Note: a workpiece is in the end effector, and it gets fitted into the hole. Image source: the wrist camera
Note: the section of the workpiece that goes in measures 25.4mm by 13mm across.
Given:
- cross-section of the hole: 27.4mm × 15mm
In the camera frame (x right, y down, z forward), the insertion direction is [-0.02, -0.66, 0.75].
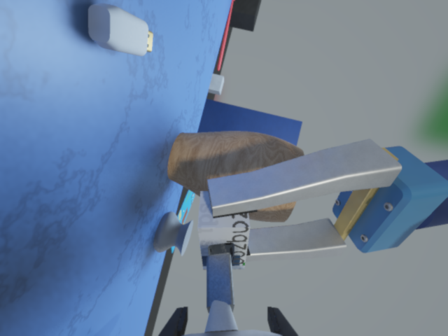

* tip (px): [218, 260]
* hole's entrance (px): [221, 254]
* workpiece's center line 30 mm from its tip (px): [221, 325]
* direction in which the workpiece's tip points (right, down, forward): [-0.05, -0.76, 0.65]
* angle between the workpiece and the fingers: 50 degrees
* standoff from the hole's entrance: 5 mm
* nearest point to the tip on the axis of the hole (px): [221, 262]
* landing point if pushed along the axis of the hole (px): [218, 253]
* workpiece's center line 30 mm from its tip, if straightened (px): [218, 323]
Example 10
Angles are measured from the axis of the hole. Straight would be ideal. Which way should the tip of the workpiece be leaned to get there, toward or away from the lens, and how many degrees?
Away from the lens, 8°
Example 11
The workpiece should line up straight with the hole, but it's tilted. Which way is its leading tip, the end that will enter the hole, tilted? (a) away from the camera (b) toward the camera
b
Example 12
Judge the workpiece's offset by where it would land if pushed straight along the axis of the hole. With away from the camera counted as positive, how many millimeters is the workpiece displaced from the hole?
-2 mm
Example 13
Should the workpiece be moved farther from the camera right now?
Yes
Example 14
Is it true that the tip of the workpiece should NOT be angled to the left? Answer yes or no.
yes
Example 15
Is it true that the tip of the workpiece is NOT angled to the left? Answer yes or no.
no
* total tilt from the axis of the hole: 8 degrees
